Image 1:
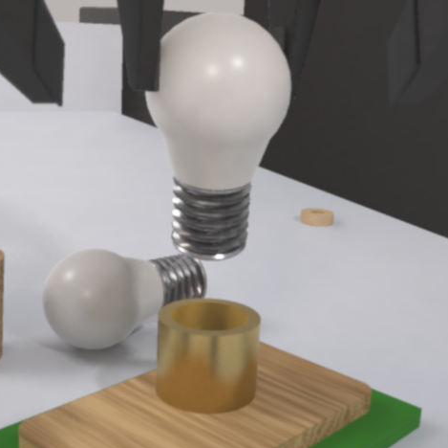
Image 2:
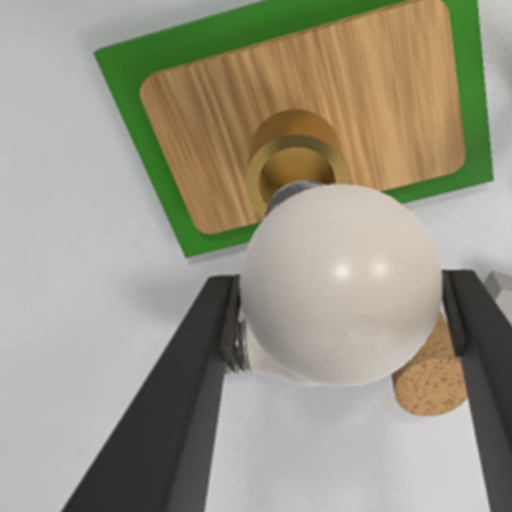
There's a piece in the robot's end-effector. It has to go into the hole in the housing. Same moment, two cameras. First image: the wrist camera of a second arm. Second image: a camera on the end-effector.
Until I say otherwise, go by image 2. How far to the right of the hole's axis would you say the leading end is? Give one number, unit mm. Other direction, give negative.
1.7

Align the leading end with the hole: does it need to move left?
Yes

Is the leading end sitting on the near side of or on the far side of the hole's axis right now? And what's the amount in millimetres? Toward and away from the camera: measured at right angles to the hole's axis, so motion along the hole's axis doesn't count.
0.1 mm to the far side

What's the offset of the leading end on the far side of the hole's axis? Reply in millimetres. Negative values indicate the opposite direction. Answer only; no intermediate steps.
0.1

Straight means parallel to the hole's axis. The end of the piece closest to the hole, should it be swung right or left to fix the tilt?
It should be swung right.

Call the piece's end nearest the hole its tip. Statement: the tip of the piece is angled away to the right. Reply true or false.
false

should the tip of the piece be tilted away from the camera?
no

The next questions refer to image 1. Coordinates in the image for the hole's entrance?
(209,315)

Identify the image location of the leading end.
(209,243)

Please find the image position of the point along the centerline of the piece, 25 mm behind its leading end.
(213,175)

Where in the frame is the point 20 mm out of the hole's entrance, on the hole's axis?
(212,260)

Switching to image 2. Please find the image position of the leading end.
(304,219)

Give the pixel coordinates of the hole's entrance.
(297,184)

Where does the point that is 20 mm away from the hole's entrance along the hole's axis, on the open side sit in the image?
(298,210)

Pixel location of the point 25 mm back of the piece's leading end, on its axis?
(318,244)

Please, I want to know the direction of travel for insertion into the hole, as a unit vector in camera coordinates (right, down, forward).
[-0.05, -0.54, 0.84]

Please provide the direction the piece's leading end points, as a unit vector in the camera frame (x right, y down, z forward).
[-0.16, -0.36, 0.92]

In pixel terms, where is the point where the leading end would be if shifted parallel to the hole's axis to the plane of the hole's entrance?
(302,184)

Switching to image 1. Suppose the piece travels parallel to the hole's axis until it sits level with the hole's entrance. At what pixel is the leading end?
(205,316)
